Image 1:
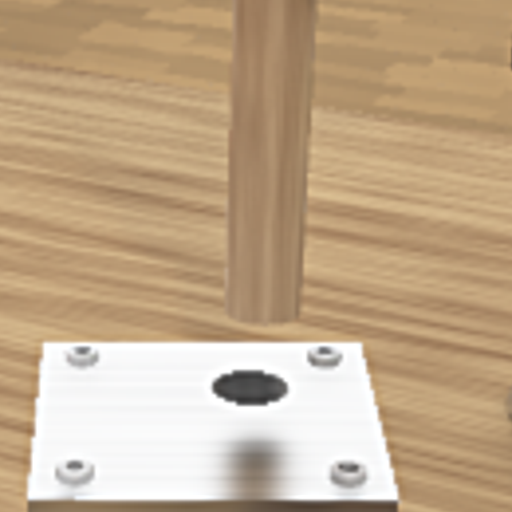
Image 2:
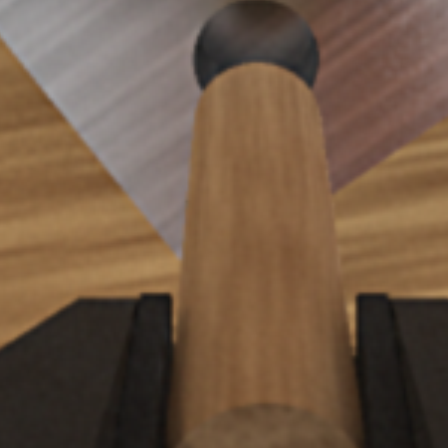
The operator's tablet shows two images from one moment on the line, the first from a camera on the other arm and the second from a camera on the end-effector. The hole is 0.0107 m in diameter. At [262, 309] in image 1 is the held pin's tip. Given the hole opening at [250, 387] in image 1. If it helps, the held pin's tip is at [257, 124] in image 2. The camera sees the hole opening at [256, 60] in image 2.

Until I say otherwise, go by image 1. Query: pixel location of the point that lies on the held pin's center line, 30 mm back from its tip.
[271, 88]
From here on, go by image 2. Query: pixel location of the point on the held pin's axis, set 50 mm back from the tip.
[263, 405]
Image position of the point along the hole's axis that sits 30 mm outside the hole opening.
[256, 175]
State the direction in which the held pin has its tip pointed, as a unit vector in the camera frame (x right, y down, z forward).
[-0.01, -0.33, 0.95]
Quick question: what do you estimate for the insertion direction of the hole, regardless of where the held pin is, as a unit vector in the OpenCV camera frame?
[0.00, -0.33, 0.95]
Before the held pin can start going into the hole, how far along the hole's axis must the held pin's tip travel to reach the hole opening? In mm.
10.6 mm
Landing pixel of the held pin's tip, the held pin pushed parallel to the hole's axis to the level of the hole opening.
[257, 87]
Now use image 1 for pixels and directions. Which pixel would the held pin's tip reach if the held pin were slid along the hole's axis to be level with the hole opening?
[259, 380]
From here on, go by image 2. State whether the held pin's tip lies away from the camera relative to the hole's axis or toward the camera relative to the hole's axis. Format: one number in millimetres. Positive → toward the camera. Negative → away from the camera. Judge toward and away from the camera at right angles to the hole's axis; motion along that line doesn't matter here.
-2.4
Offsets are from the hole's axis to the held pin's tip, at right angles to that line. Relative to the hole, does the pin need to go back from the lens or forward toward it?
Forward toward the lens, 2.4 mm.
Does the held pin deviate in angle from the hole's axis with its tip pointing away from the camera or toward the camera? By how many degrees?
0°
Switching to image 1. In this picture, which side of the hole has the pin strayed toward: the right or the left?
It has strayed toward the right.
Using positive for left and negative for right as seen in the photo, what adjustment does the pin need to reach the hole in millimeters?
+1.2 mm
